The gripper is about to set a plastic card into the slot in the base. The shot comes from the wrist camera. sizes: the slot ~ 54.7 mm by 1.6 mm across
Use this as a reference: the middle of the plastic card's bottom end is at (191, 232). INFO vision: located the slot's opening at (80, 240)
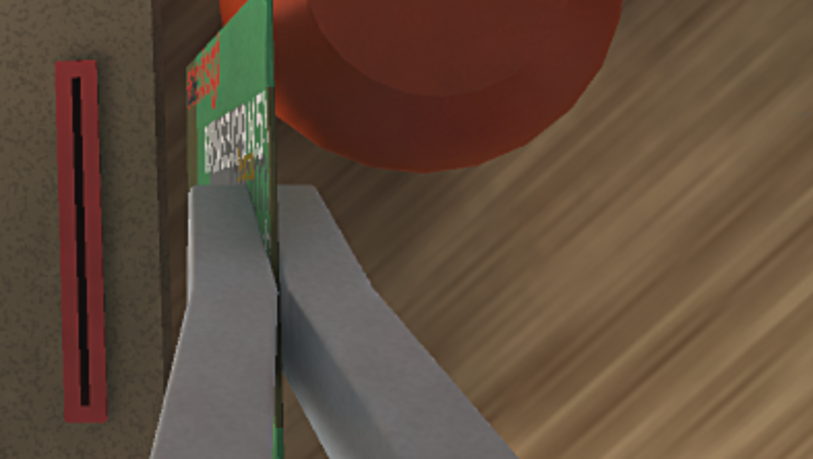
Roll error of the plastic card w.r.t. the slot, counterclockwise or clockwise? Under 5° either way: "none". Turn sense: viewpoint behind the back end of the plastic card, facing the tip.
none
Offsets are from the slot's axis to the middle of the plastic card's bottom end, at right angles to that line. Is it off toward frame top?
Yes
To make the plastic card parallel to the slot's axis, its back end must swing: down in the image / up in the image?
Down
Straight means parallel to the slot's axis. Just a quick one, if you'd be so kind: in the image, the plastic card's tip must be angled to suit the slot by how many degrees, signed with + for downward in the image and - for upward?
-5°
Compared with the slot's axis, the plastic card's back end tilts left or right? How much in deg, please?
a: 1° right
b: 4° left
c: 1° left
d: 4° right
d
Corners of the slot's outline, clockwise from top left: (71, 81), (80, 81), (89, 401), (80, 401)
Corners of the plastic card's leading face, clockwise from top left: (186, 76), (191, 76), (196, 394), (191, 394)
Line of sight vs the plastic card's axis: 6°
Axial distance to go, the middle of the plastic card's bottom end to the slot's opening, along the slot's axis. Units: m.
Unclear from nearly end-on: about 0.0000 to 0.0170 m. A side view would settle it.
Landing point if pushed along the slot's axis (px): (190, 229)
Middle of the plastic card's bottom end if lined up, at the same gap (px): (79, 243)
